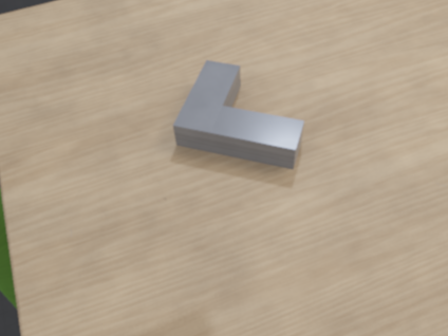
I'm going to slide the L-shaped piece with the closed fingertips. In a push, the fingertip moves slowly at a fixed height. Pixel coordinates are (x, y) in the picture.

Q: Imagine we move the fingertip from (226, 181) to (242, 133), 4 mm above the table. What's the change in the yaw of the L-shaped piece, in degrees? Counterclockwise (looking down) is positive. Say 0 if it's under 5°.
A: 23
